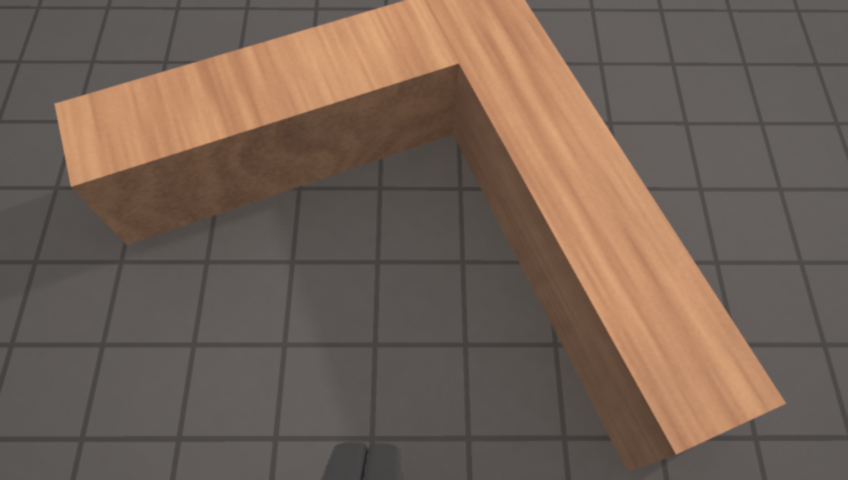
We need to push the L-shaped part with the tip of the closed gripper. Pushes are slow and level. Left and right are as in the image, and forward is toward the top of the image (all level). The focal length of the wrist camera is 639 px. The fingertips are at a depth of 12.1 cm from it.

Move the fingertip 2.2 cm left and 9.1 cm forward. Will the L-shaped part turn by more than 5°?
Yes.

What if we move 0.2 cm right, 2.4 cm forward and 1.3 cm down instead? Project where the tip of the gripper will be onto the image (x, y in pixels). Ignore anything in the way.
(384, 350)

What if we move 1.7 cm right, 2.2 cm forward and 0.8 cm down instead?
(454, 351)

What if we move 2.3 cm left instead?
(244, 455)

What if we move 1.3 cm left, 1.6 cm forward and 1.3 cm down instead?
(313, 386)
